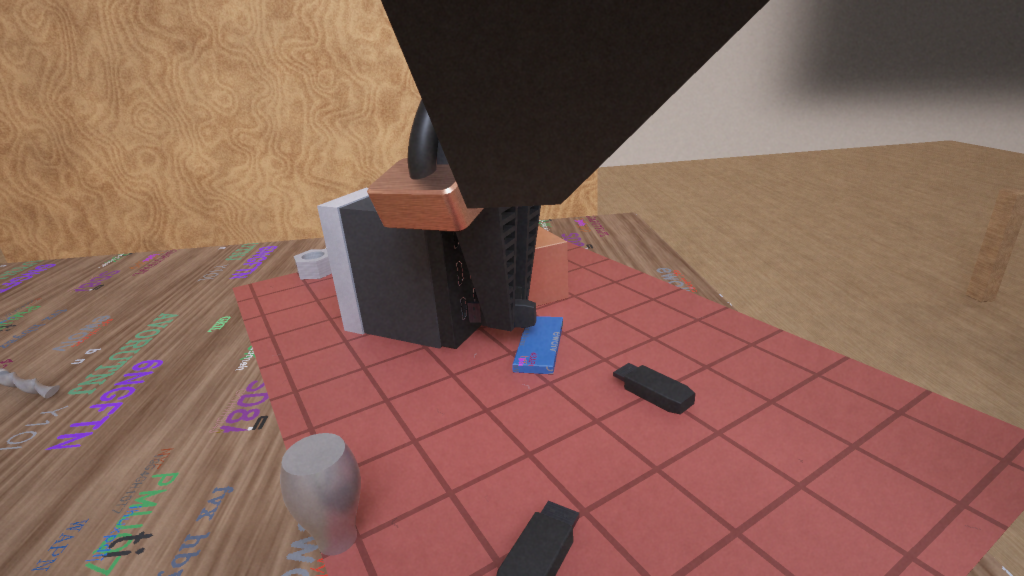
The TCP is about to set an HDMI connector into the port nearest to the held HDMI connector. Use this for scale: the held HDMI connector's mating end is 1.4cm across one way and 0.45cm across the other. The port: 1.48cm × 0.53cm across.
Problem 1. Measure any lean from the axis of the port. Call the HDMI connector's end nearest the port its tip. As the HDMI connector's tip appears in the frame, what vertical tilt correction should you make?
Tip tilted up
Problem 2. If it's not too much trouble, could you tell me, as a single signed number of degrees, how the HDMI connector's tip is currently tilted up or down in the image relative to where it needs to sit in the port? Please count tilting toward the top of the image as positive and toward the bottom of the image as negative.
-7°
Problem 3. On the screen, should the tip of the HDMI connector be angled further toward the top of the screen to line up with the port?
Yes
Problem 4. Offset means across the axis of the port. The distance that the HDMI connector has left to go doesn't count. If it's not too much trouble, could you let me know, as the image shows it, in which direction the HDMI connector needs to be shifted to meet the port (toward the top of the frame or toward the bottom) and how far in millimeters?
Toward the top of the frame, 2 mm
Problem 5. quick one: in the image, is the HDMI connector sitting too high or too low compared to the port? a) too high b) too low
b
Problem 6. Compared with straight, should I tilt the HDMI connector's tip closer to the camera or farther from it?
Farther from the camera.
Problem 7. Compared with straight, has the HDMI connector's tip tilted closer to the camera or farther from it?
Closer to the camera.
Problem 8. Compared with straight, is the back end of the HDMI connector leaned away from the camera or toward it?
Away from the camera
